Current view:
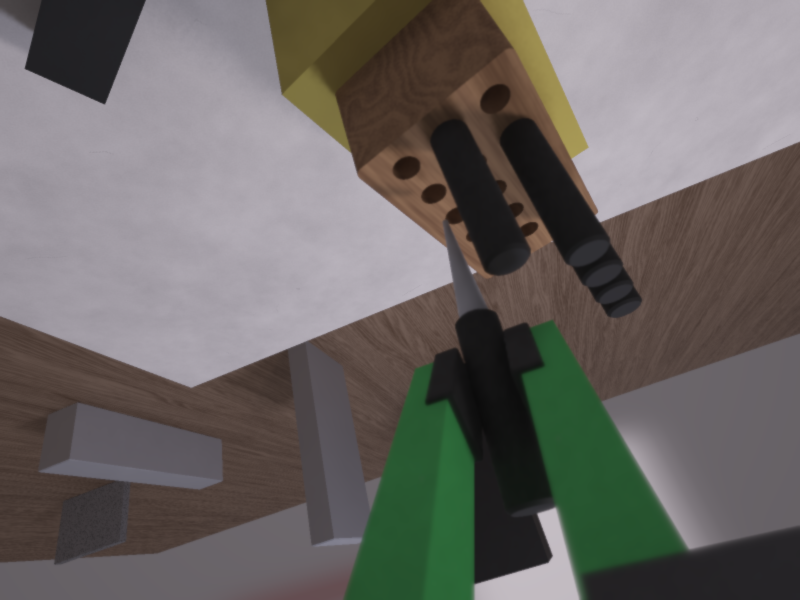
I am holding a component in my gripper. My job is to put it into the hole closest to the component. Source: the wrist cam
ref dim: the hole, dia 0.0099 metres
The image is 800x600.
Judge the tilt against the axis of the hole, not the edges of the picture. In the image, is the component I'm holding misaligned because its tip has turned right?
Yes
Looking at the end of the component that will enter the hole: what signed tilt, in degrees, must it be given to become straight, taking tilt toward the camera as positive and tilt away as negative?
5°
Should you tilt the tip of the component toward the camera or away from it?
toward
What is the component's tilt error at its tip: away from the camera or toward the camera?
The tip is off by 5° away from the camera.
